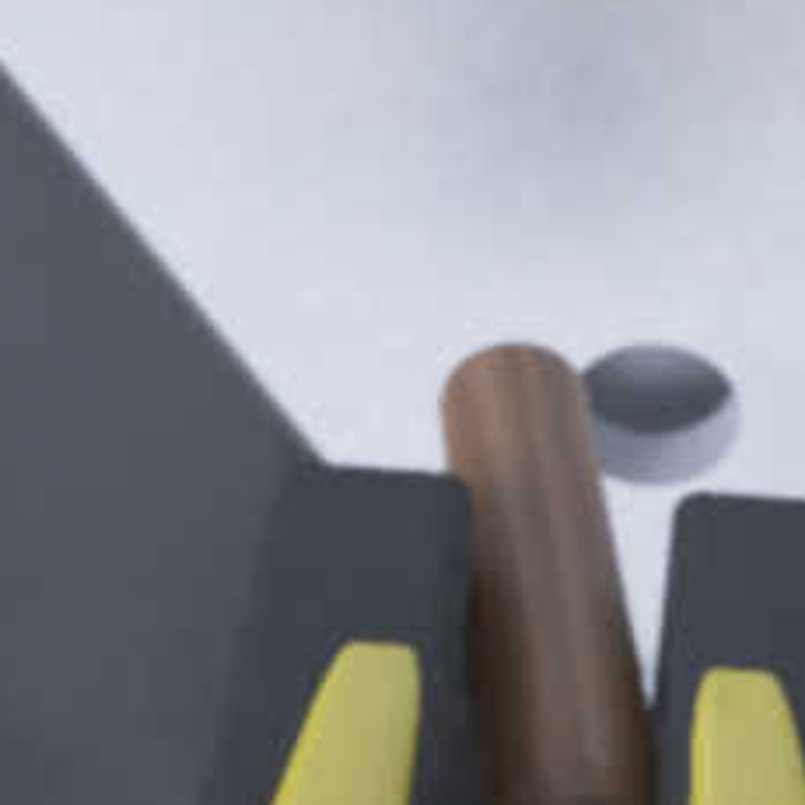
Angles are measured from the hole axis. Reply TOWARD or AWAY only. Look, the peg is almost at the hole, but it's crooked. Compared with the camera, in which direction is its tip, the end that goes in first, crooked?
AWAY

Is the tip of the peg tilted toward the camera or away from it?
away

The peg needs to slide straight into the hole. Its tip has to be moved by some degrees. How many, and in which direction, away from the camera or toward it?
2 degrees, toward the camera.

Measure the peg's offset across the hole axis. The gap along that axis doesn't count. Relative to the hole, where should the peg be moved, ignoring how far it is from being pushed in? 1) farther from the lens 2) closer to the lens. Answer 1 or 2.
1

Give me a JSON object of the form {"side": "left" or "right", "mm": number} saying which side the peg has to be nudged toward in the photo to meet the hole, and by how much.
{"side": "right", "mm": 7.1}

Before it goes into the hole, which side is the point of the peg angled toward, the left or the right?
It's angled toward the left.

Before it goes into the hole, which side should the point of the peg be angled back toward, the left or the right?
It should be angled back toward the right.
